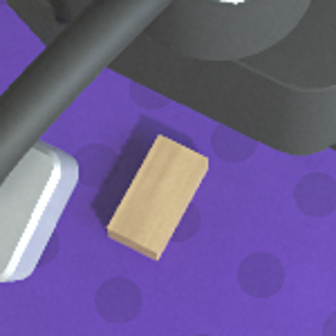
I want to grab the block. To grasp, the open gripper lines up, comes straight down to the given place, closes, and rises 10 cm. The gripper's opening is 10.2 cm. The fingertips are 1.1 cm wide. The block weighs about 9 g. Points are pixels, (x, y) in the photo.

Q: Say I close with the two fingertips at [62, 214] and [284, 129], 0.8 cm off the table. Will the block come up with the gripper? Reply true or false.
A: true
